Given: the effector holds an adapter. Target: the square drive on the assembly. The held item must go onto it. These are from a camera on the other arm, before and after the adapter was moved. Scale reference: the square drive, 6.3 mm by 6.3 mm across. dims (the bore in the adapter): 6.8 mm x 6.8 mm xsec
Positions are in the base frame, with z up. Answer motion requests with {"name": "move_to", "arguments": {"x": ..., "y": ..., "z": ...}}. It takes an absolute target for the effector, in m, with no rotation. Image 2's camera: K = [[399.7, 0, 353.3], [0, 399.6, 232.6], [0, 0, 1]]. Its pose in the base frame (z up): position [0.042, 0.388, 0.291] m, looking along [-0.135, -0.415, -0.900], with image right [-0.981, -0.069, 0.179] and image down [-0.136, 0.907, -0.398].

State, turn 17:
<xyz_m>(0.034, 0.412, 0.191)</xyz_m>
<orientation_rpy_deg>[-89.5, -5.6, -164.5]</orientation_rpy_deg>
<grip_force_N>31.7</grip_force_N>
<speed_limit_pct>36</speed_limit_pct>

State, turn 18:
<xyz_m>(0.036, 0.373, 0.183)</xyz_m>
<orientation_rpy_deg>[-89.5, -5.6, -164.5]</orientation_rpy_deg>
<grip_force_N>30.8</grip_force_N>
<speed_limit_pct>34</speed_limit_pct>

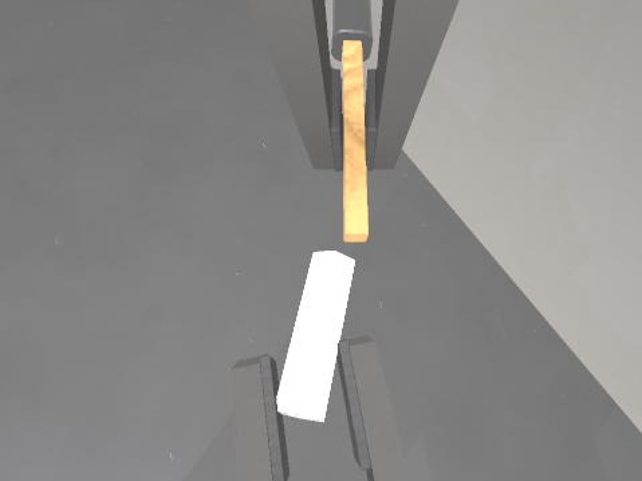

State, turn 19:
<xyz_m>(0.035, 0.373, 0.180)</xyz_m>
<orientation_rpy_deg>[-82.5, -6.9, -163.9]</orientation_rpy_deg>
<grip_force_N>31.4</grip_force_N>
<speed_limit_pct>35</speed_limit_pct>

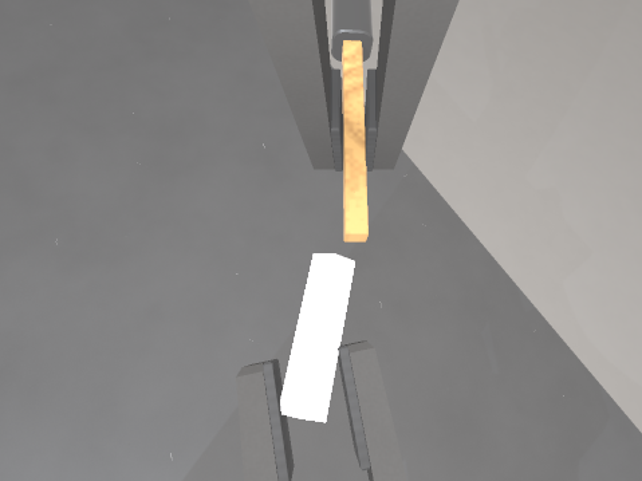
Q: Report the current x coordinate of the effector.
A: 0.035 m
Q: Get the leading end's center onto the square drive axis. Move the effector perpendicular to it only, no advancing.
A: {"name": "move_to", "arguments": {"x": 0.030, "y": 0.373, "z": 0.190}}
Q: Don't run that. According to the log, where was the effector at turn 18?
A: (0.036, 0.373, 0.183)
